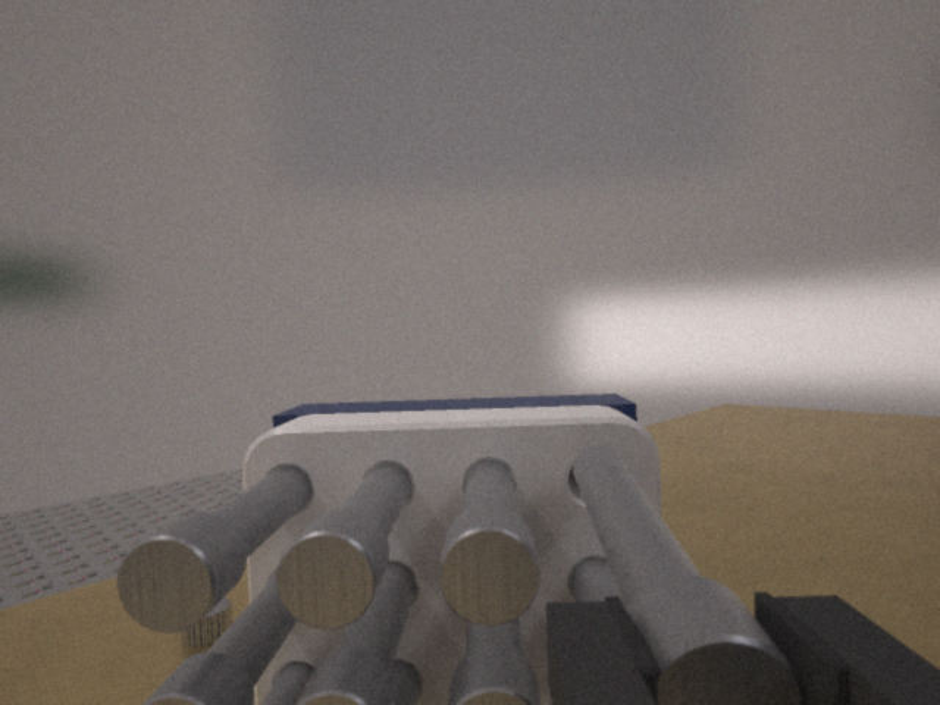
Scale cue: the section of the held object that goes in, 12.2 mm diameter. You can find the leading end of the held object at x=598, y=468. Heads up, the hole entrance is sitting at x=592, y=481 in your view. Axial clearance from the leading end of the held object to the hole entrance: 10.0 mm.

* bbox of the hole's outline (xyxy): [568, 458, 615, 503]
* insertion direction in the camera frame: [0.03, -0.05, 1.00]
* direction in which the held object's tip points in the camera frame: [0.05, -0.12, 0.99]
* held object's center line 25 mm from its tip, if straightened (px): x=620, y=497
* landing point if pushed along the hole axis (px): x=591, y=459
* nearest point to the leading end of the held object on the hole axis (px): x=599, y=491

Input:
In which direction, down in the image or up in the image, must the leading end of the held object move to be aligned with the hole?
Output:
down

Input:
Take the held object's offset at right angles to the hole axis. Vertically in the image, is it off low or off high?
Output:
High

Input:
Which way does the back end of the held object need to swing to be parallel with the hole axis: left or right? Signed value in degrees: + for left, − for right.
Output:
-1.2

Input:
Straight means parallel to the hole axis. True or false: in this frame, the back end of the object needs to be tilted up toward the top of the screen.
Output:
True
